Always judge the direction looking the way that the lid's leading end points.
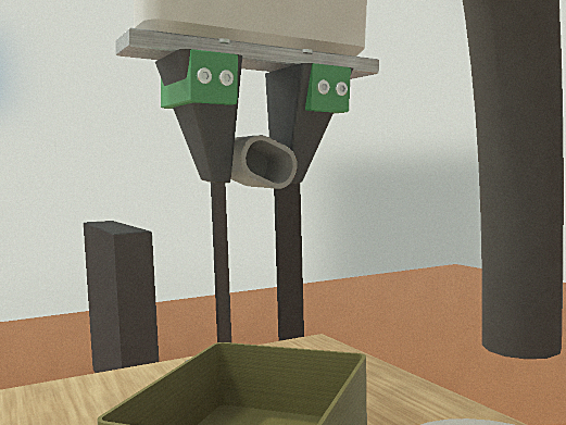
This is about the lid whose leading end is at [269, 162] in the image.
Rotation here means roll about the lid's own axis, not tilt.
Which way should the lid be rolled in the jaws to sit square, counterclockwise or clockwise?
Clockwise

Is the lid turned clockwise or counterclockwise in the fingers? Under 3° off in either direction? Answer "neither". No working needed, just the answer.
Counterclockwise
